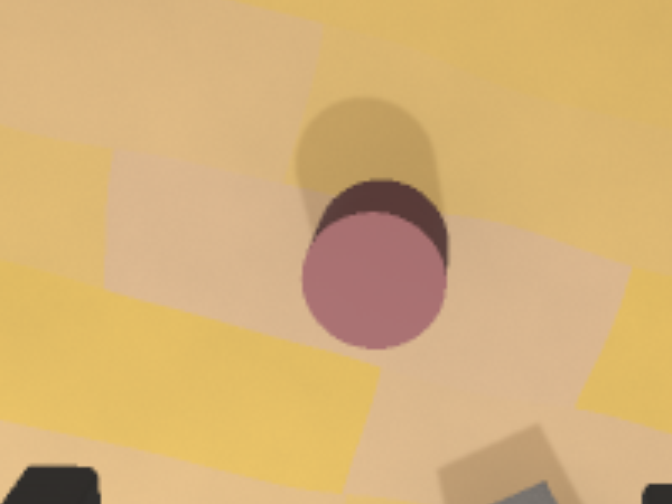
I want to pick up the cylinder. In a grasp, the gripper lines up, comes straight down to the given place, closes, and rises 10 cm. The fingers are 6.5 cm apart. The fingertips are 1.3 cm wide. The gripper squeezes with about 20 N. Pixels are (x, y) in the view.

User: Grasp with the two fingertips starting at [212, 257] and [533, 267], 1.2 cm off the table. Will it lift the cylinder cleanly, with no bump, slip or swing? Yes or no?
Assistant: Yes
